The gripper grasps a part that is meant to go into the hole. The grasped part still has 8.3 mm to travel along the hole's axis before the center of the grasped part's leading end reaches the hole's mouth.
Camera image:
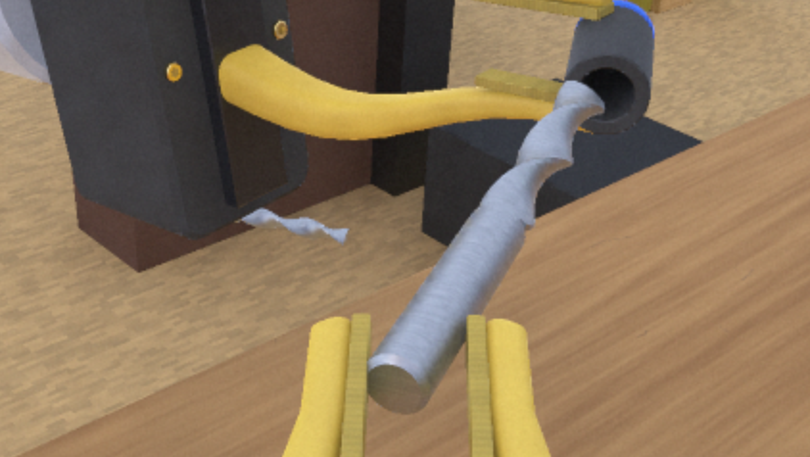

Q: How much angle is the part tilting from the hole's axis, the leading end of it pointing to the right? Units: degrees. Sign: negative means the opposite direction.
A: 10

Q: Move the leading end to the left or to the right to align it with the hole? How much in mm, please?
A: right, 3.9 mm

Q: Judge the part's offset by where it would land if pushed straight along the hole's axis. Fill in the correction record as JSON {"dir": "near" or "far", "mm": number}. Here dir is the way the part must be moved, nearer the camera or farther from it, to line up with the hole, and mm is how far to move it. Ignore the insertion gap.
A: {"dir": "far", "mm": 3.0}

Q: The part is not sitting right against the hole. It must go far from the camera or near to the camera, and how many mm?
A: Far from the camera, by 3.0 mm.

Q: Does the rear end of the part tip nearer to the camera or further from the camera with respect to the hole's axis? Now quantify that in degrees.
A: nearer, 1°
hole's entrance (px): (605, 95)
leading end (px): (584, 97)
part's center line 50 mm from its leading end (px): (501, 223)
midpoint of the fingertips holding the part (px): (418, 330)
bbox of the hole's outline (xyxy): [577, 68, 634, 121]
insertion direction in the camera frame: [0.19, -0.58, 0.79]
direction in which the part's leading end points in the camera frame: [0.36, -0.53, 0.76]
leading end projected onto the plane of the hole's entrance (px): (587, 78)
